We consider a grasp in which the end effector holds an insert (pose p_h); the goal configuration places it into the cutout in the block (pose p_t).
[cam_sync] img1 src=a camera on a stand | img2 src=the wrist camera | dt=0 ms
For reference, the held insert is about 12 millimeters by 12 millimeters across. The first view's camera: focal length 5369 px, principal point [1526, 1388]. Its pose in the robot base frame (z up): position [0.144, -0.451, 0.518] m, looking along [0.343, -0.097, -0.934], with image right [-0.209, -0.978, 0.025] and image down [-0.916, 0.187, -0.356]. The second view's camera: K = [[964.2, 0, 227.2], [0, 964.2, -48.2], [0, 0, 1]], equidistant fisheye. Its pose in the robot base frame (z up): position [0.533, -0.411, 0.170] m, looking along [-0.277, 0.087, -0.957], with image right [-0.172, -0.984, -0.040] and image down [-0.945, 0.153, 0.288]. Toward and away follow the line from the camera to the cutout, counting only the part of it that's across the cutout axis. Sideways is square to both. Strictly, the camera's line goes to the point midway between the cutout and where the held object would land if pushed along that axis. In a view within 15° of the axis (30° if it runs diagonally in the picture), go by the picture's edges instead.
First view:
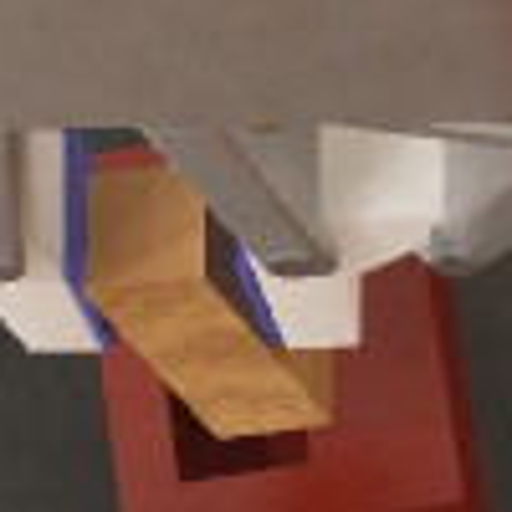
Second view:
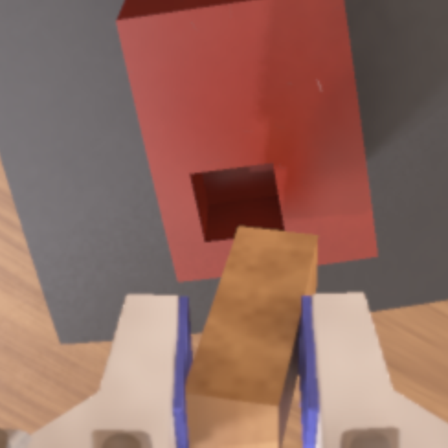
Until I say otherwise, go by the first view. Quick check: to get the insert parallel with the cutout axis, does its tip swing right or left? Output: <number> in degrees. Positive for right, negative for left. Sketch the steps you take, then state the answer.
Tip at [276, 375]
30 mm back along its center line: [159, 243]
If it were straight, that would be at [215, 207]
The difference has a component of 65.3 px left
At about 10.67 px/mm, that's 65.3 / 10.67 = 6.1 mm
Its back end leans asin(6.1 / 30) = 12° that way, so its tip points right
Final answer: -12
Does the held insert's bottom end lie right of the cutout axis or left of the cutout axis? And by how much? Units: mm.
5.1 mm right
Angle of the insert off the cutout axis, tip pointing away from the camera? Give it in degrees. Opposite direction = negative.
3
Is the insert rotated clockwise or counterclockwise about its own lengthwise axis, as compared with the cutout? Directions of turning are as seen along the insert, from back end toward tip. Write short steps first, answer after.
Across its tip, its midline runs from [218, 382] to [333, 368]
Matched to the cutout, that would run from [219, 391] to [333, 360]
So it's rolled about 9° clockwise
Final answer: clockwise
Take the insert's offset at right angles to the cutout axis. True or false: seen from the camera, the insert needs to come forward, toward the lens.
False
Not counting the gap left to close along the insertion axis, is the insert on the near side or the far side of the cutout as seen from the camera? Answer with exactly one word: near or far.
near
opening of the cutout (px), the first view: [236, 416]
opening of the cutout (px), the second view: [237, 203]
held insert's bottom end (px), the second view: [277, 260]
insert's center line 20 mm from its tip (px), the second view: [252, 354]
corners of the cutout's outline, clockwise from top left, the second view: [189, 173], [272, 162], [285, 232], [204, 242]
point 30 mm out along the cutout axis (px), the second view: [231, 317]
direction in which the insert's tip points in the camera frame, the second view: [0.21, -0.39, 0.90]
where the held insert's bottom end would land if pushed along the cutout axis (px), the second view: [277, 218]
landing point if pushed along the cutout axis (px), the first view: [299, 438]
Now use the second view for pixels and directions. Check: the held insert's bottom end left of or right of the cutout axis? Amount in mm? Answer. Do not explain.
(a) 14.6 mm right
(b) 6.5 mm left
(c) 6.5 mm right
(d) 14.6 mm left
c
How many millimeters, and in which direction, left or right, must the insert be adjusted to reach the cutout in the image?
6.5 mm, left
